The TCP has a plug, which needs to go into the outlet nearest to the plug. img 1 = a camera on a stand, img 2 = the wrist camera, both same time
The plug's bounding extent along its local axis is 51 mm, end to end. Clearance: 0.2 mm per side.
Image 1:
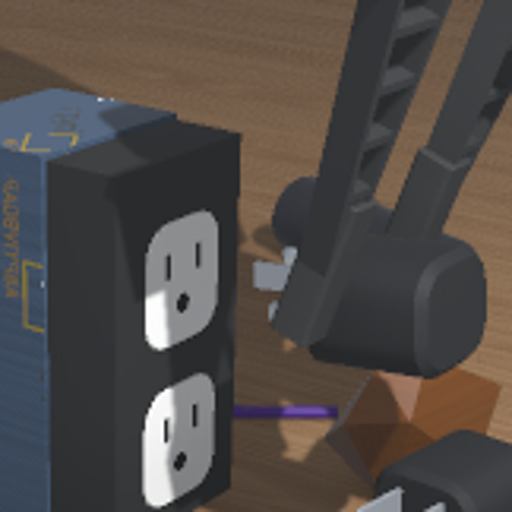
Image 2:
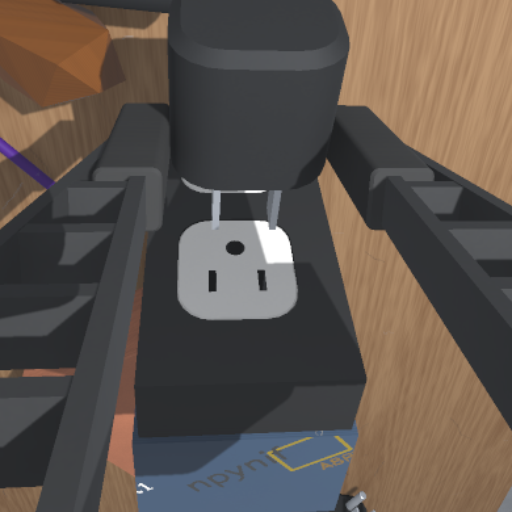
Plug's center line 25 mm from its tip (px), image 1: (358, 299)
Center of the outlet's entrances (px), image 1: (183, 280)
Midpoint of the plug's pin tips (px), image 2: (241, 202)
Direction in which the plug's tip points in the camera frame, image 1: [-0.80, -0.16, 0.57]
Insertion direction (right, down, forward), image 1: [-0.80, -0.26, 0.54]
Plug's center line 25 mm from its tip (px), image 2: (248, 122)
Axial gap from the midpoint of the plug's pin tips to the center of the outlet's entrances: 26.3 mm
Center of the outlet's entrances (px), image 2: (236, 264)
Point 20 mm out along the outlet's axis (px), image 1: (248, 297)

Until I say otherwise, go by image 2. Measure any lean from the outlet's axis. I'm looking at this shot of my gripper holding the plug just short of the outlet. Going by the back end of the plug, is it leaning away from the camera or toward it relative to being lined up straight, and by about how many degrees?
Toward the camera, 6°

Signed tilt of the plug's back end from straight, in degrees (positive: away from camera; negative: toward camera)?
-6°

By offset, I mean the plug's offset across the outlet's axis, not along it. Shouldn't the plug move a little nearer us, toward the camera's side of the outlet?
No

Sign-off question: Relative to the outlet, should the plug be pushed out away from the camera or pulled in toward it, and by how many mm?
Out away from the camera, 4.0 mm
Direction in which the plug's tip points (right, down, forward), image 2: [-0.06, 0.75, 0.65]
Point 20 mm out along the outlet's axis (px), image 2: (240, 209)
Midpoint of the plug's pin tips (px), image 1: (270, 287)
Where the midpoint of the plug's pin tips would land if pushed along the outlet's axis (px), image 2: (236, 276)
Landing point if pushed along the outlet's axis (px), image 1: (184, 265)
